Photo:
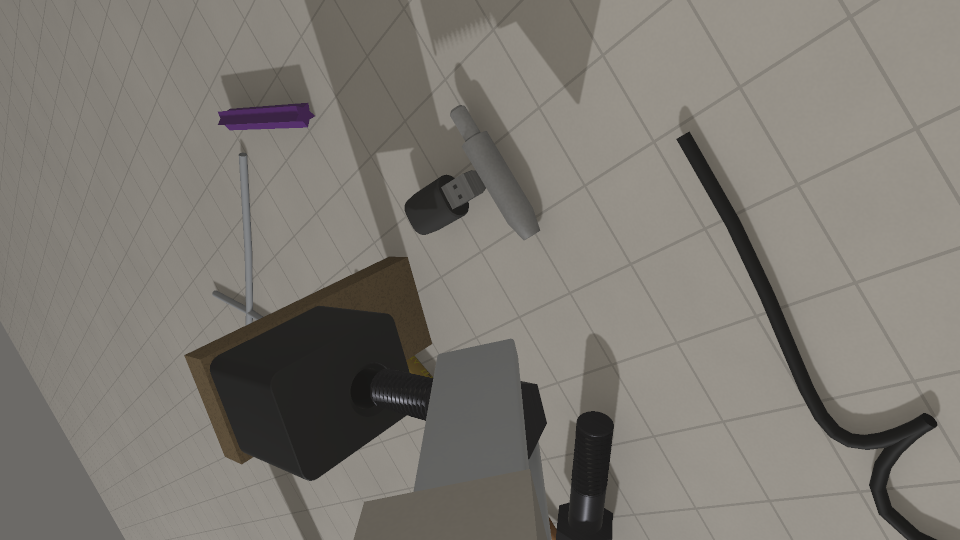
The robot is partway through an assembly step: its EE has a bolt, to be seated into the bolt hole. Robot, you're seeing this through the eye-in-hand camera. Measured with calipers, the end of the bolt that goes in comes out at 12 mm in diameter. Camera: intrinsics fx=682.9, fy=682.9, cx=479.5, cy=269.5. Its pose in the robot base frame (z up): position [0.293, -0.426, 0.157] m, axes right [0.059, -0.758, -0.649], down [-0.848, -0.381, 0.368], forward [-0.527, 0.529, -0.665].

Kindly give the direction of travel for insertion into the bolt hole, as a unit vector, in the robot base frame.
[-0.38, 0.92, 0.00]
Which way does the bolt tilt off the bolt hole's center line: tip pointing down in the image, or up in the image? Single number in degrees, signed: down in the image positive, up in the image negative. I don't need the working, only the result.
-1
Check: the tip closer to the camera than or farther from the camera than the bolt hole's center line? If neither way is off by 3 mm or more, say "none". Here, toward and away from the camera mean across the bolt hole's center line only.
none
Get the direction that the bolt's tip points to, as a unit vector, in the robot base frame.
[-0.40, 0.92, -0.04]
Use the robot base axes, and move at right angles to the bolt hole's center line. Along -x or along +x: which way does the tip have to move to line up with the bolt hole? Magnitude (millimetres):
0.5 mm -x
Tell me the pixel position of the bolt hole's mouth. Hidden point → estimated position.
(371, 389)
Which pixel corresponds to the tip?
(385, 387)
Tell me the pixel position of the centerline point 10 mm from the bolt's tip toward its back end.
(405, 393)
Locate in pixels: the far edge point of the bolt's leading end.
(400, 391)
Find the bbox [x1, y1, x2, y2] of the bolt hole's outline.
[354, 369, 387, 409]
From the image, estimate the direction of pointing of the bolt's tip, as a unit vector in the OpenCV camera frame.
[-0.69, -0.03, 0.72]
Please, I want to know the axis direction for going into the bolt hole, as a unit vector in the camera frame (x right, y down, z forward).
[-0.72, -0.03, 0.69]
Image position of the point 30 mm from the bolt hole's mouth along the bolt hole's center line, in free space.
(439, 406)
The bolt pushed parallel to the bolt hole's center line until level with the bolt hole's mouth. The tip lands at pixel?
(374, 385)
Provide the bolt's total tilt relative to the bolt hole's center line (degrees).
3
